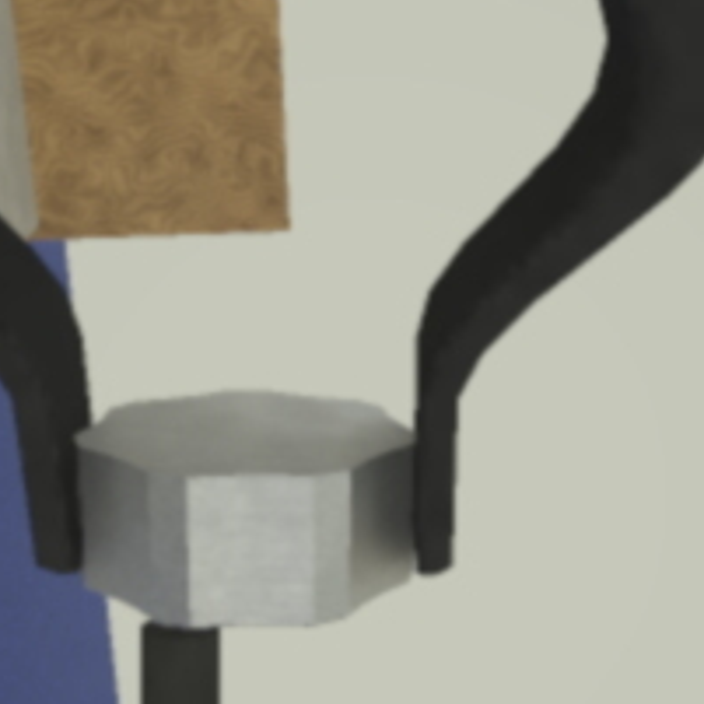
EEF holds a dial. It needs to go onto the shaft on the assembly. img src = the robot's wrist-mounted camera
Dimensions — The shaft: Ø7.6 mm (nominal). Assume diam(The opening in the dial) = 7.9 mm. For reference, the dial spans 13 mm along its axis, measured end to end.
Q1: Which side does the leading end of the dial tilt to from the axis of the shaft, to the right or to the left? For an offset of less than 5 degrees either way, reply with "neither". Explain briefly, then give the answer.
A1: Leading end at (249, 566)
10 mm back along its center line: (248, 464)
If it were straight, that would be at (250, 461)
The difference has a component of 2.3 px to the left
At about 10.91 px/mm, that's 2.3 / 10.91 = 0.2 mm
Its tail end leans asin(0.2 / 10) = 1° that way, so its leading end points to the right
=> neither
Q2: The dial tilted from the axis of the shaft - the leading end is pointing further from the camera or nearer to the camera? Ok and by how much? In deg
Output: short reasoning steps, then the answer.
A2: If it were straight, the dial would be seen about 76° from end-on
It's seen about 69° from end-on
Its tail end leans 76 - 69 = 7° nearer to the camera, so its leading end points further from the camera
=> further, 7 degrees
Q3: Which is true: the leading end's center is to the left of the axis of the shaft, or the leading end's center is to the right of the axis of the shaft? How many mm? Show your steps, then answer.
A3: Leading end at (249, 566), shaft at (180, 626)
Gap along the axis ≈ 6.2 mm
Pushed straight on, it lands at (249, 629)
Its miss has a component of 68.8 px to the right
Scale that way ≈ 10.61 px/mm
Offset = 68.8 / 10.61 = 6.5 mm
=> right, 6.5 mm
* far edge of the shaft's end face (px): (181, 615)
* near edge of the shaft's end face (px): (179, 638)
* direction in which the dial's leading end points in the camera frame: [-0.02, 0.95, 0.31]
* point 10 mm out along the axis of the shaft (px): (179, 523)
